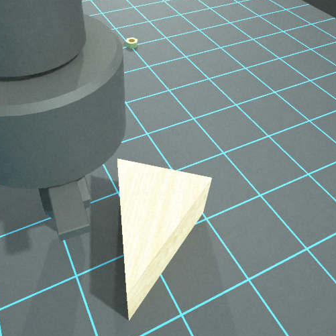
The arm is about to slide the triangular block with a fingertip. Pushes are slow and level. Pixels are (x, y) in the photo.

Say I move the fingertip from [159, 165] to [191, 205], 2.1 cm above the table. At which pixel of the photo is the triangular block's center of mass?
[152, 220]

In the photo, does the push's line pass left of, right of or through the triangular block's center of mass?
Right of it

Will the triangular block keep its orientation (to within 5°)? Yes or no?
No
